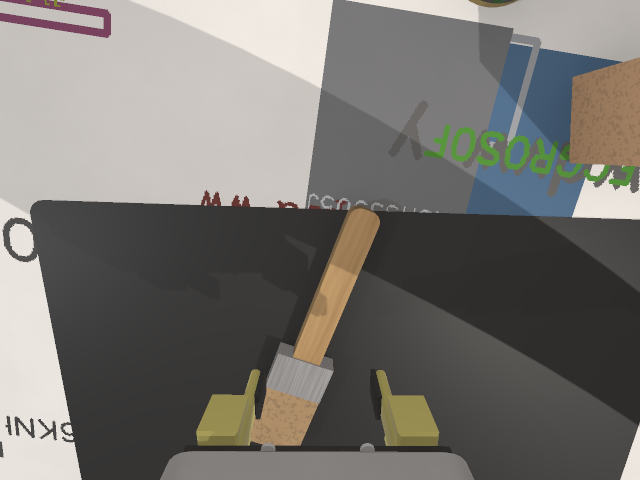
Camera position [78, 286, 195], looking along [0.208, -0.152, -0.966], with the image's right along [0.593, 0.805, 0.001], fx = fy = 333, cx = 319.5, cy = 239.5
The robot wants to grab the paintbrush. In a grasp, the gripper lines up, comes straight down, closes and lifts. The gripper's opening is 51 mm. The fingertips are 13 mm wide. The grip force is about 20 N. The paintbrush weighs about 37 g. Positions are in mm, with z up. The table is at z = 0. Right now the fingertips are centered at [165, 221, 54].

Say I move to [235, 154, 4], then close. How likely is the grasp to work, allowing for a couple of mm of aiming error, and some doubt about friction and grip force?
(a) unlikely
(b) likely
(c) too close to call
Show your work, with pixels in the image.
Open fingertips: [265, 447] and [337, 448]
Their height above the table: 4 mm
Way in: clear.
The fingers overlap it by 8 mm from their tips.
They meet a corner or a slope.
That's too steep for friction to hold.
Answer: a

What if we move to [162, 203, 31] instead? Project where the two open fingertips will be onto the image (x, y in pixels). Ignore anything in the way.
[245, 364] and [335, 364]

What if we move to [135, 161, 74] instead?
[110, 432] and [226, 432]
